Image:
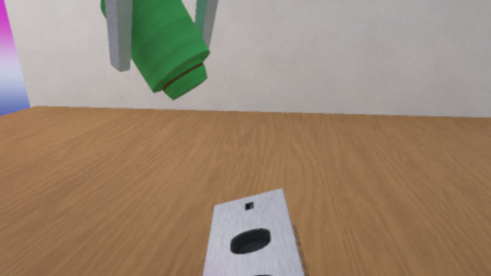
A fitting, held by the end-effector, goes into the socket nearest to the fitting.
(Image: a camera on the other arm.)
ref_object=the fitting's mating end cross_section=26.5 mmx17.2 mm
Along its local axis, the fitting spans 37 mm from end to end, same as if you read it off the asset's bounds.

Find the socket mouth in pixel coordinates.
(250, 240)
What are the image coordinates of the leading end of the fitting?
(189, 89)
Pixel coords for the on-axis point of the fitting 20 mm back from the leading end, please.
(159, 37)
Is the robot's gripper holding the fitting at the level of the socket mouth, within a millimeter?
No
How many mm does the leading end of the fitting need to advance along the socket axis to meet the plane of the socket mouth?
67.7 mm
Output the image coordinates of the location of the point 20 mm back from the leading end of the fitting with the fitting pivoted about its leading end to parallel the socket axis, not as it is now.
(171, 32)
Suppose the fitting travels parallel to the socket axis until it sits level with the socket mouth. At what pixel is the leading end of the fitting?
(240, 243)
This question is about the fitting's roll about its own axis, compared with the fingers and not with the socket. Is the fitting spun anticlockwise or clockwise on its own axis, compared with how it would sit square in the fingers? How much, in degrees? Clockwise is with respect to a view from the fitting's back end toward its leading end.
Clockwise, 33 degrees
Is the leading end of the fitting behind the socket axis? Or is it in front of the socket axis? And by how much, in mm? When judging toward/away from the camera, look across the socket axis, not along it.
In front, 0.2 mm
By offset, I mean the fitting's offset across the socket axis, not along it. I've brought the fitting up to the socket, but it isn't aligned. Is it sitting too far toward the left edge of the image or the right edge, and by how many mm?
The left edge, 5.0 mm
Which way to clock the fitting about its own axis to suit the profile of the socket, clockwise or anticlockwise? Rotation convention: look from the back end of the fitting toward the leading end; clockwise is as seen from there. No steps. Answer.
Clockwise
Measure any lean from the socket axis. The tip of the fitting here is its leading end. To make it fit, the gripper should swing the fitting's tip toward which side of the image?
Left
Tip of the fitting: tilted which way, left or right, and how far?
15° to the right
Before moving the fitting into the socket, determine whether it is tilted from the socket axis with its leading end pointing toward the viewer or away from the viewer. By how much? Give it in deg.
Toward, 7 degrees
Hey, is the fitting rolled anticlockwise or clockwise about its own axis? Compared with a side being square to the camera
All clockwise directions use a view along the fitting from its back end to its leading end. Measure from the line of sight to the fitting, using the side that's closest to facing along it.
Anticlockwise
